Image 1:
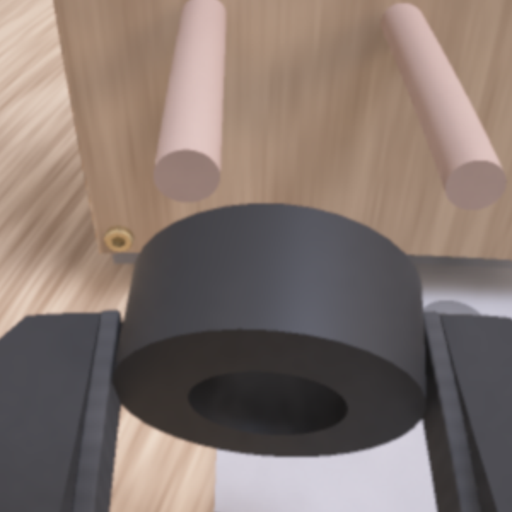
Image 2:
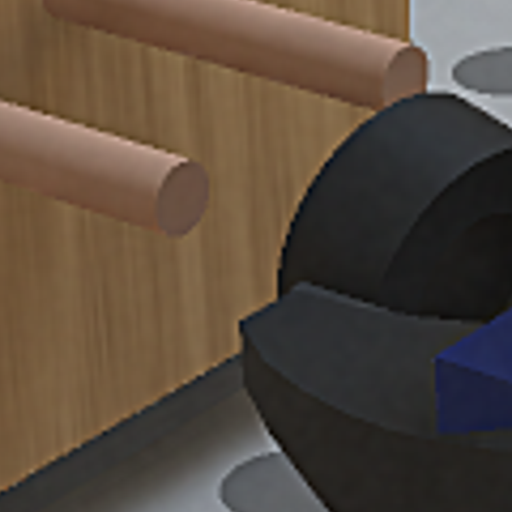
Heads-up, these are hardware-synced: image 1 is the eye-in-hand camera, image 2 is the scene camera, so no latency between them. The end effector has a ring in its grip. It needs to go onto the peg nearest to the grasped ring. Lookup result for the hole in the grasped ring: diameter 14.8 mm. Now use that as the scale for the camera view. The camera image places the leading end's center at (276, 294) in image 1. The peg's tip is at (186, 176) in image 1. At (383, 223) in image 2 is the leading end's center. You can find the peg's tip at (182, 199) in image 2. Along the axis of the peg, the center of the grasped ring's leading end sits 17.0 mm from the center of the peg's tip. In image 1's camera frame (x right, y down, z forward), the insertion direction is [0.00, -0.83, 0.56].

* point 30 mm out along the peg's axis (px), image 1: (168, 387)
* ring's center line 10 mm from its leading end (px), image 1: (269, 384)
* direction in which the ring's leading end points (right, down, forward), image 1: [0.09, -0.92, 0.38]
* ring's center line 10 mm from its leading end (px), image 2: (457, 271)
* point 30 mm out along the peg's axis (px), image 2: (423, 276)
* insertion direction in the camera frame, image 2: [-0.82, -0.22, 0.54]
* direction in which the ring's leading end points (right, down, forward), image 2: [-0.74, -0.43, 0.51]
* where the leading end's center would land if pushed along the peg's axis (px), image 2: (250, 182)
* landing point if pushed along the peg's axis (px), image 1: (271, 190)
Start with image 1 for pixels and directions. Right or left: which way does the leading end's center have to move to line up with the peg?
left
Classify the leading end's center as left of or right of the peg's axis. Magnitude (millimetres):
right, 9.8 mm
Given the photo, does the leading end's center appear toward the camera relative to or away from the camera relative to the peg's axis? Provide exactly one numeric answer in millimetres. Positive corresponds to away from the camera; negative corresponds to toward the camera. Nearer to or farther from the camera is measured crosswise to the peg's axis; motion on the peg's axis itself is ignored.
1.8
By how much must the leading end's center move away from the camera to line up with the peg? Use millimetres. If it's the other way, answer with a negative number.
-1.8
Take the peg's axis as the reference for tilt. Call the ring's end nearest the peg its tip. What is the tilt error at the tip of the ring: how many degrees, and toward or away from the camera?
11.8° toward the camera
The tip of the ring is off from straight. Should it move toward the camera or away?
away
